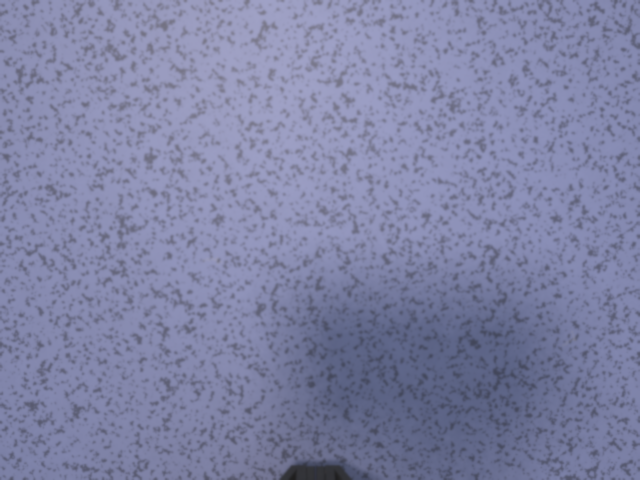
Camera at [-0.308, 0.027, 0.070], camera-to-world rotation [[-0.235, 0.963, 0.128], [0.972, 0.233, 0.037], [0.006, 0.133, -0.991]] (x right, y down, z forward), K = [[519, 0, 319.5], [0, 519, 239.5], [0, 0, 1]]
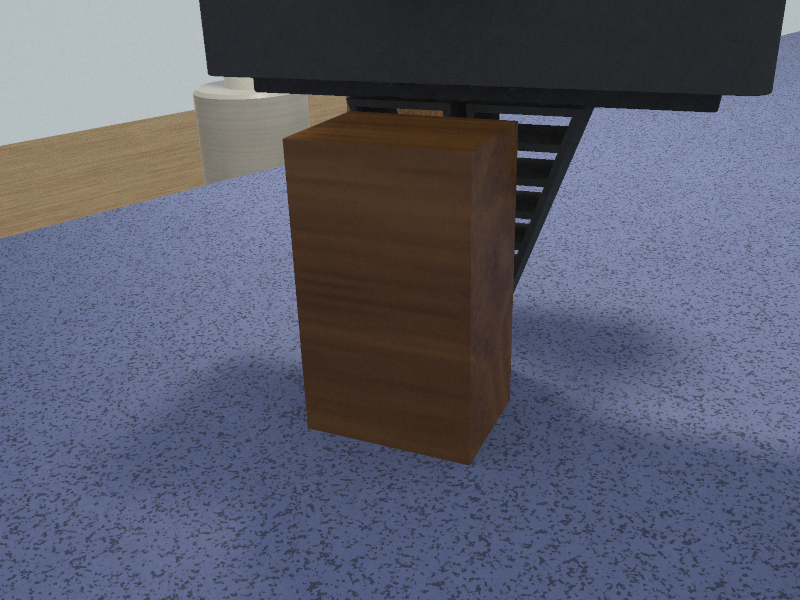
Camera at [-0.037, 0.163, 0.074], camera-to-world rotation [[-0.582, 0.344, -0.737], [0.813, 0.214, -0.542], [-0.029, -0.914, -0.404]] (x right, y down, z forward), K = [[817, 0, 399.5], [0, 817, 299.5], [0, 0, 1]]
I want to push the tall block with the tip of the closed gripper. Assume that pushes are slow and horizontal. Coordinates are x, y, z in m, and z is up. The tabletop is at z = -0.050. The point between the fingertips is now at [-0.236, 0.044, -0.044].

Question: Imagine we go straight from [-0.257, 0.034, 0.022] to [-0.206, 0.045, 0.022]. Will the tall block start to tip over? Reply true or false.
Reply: true
